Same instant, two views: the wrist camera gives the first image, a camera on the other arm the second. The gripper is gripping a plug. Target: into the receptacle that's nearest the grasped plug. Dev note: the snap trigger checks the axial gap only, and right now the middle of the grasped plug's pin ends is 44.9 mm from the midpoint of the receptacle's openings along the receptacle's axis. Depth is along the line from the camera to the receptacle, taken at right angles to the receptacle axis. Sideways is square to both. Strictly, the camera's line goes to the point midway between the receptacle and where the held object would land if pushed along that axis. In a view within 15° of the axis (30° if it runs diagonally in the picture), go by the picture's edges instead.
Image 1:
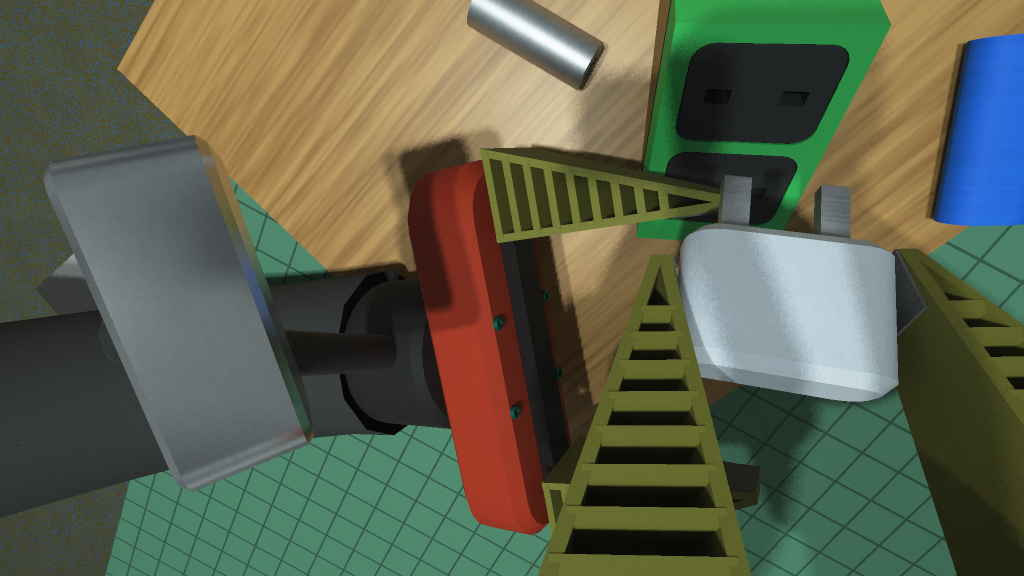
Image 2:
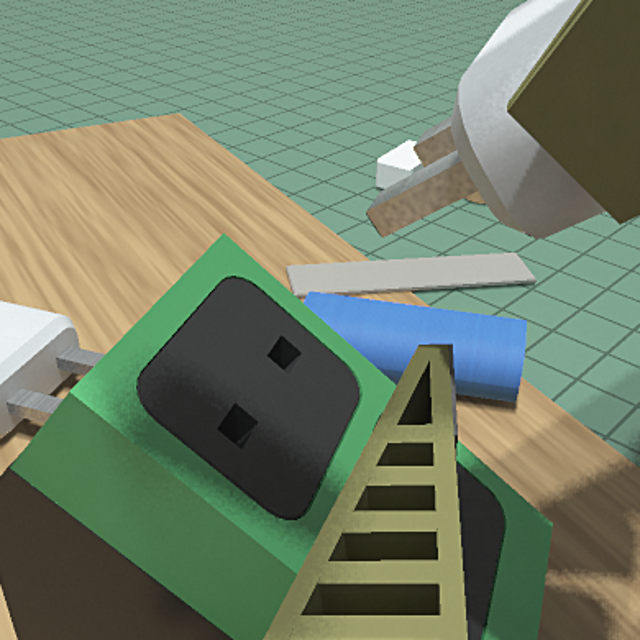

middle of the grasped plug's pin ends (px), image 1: (783, 183)
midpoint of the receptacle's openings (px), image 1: (755, 97)
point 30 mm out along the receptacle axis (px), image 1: (765, 164)
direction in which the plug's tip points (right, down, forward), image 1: [0.20, -0.93, 0.30]
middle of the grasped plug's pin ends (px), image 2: (402, 181)
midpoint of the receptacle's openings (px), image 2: (262, 387)
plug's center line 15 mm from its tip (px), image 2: (497, 130)
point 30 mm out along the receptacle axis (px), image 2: (372, 282)
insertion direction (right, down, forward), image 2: [-0.61, 0.52, 0.60]
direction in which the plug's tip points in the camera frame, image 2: [-0.77, 0.29, 0.57]
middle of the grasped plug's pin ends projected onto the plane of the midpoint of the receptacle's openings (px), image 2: (231, 359)
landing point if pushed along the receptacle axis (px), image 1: (763, 76)
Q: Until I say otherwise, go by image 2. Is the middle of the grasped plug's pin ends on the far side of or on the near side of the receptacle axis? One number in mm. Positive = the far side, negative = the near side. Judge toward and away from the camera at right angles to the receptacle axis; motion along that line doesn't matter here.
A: -0.5
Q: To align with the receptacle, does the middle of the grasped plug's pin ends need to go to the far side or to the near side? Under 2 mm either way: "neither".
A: neither
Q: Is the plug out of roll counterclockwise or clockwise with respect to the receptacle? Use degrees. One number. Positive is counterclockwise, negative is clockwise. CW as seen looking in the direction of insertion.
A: 0
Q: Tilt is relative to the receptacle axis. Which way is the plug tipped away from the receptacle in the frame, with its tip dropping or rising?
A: rising
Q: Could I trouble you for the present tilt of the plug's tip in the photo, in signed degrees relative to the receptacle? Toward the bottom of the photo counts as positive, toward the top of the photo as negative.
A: -16°
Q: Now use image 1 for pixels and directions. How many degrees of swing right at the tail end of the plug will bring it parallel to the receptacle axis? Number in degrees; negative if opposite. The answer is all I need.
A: 10
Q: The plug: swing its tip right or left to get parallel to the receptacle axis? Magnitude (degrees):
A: left, 10°
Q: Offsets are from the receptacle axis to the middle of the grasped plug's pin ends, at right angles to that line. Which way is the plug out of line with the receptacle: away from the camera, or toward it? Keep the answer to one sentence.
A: It is out of line toward the camera.
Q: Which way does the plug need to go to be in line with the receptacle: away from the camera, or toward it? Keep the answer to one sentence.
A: It needs to go away from the camera.
